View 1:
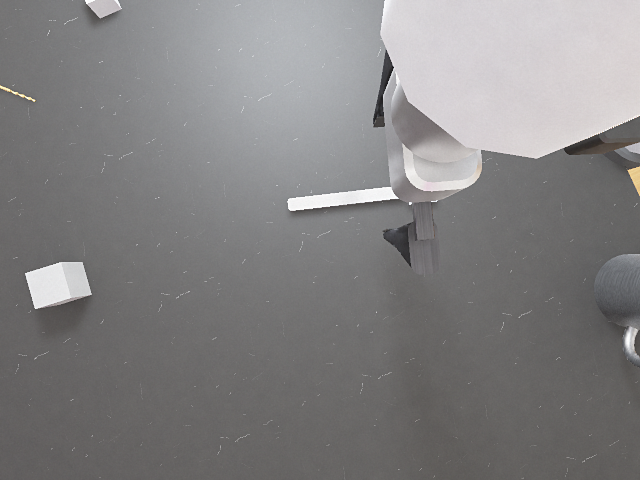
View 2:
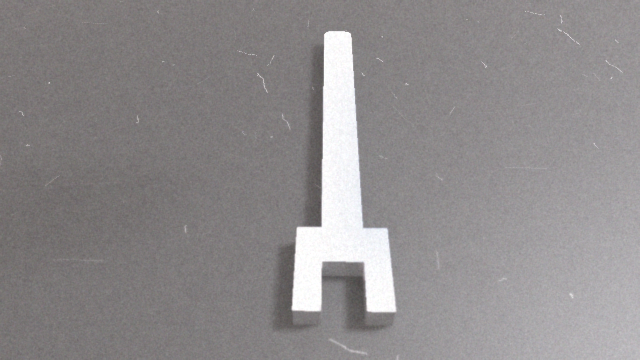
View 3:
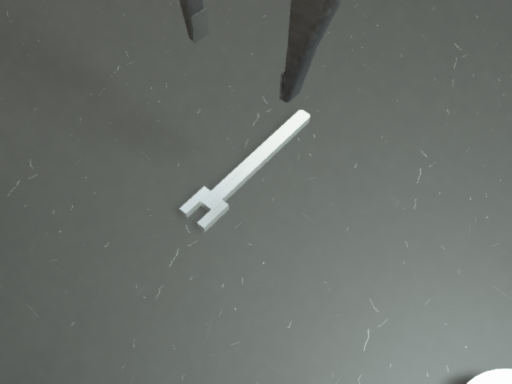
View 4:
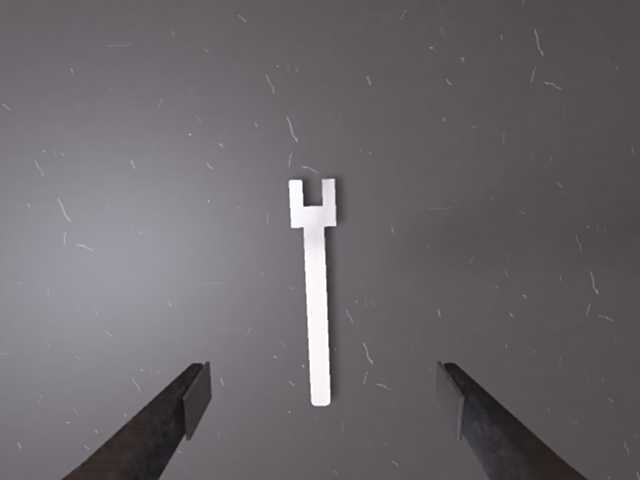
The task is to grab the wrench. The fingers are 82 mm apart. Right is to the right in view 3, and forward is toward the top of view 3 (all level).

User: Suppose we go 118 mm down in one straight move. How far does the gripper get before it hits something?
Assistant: All the way
